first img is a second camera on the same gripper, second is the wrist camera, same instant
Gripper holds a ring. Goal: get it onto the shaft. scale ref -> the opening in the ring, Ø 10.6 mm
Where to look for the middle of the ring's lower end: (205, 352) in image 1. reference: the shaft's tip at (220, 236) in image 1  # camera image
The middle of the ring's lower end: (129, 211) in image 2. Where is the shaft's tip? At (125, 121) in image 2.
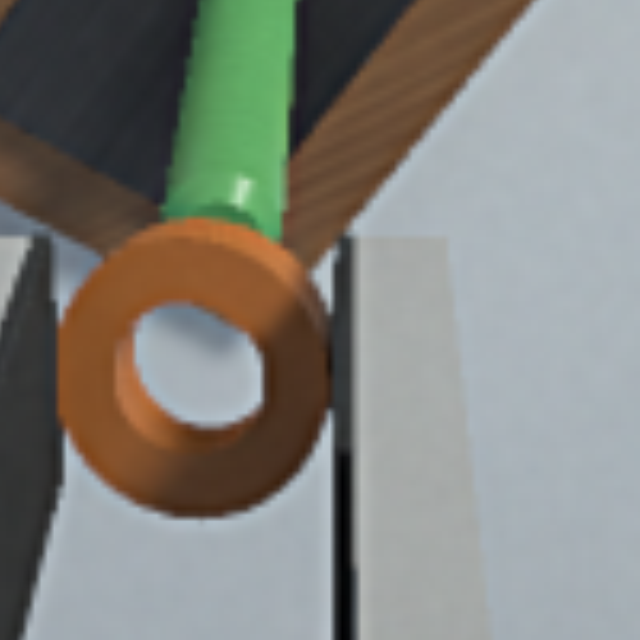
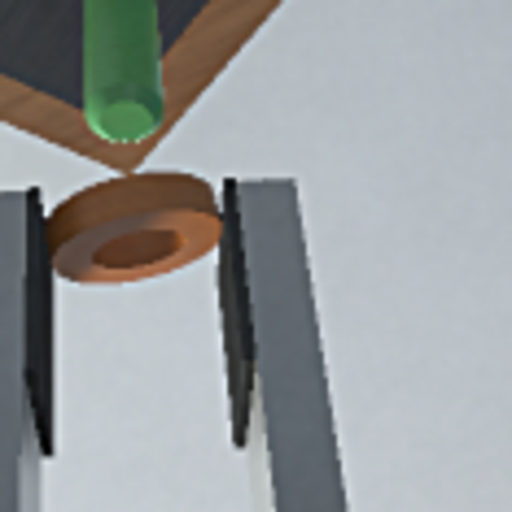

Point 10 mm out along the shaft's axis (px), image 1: (211, 320)
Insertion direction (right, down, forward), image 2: [-0.05, -0.74, 0.67]
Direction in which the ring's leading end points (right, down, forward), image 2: [-0.21, -0.90, 0.38]
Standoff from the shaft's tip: 14.4 mm
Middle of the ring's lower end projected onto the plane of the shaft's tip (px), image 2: (126, 126)
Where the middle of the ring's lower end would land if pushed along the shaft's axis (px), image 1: (220, 228)
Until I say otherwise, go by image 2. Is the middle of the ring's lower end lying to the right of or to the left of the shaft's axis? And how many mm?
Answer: 0.0 mm
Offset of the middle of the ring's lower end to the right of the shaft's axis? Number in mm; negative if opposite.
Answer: 0.0
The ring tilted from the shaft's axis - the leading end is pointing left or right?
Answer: Left
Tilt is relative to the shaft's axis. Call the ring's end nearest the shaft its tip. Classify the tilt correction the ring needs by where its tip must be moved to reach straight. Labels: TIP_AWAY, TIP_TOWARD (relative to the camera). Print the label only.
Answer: TIP_AWAY
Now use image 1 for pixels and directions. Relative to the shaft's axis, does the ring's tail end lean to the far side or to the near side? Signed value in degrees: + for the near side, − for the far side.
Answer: 18
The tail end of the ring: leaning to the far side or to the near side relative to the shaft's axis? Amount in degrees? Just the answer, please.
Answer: 18° to the near side
